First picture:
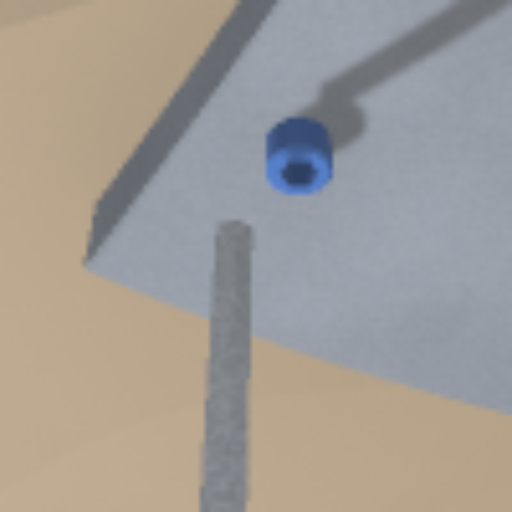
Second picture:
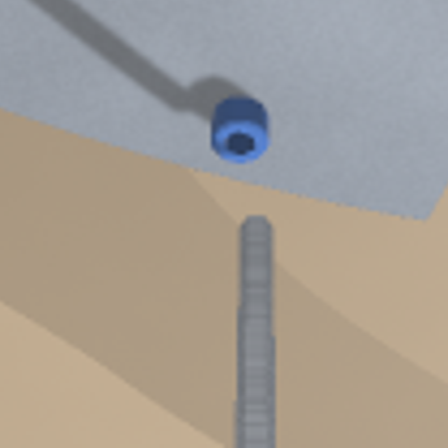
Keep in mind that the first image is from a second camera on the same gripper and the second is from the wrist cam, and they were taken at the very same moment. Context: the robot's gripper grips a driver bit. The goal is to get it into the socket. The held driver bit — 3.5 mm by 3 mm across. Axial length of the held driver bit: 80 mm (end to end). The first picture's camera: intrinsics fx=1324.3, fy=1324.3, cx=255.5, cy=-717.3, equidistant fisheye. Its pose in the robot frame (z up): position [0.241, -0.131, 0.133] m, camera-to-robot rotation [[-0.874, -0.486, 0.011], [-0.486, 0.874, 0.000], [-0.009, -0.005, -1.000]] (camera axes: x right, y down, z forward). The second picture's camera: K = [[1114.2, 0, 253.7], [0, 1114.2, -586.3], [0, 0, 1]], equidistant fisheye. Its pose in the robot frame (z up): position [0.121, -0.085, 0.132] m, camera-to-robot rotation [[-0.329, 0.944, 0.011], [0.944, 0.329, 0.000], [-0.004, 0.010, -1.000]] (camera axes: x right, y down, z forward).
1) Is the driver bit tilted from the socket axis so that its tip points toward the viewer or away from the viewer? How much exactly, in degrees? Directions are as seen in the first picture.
0.0°
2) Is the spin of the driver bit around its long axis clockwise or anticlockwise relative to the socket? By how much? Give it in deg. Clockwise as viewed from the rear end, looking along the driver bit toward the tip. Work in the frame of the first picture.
Unclear from this view: somewhere between 8.0° anticlockwise and 40.0° anticlockwise. A closer look or another angle would help.
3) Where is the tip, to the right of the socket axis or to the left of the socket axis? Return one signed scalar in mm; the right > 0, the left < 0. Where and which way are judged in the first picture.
-6
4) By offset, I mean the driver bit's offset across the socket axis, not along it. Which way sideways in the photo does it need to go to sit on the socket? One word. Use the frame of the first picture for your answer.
right
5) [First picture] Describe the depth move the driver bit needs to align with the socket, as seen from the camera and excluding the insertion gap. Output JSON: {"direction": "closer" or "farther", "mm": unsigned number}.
{"direction": "closer", "mm": 1}
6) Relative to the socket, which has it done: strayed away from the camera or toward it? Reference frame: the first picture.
away
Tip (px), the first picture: [234, 231]
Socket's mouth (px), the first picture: [299, 173]
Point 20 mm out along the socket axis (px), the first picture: [303, 311]
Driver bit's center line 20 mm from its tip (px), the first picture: [228, 383]
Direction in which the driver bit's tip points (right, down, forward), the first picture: [0.01, 0.01, 1.00]
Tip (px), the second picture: [256, 224]
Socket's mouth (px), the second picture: [239, 143]
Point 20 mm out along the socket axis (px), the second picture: [236, 261]
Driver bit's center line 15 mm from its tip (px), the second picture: [256, 319]
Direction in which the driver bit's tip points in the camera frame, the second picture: [0.00, -0.01, 1.00]
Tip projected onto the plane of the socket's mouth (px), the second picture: [256, 180]
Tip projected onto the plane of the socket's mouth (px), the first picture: [236, 179]
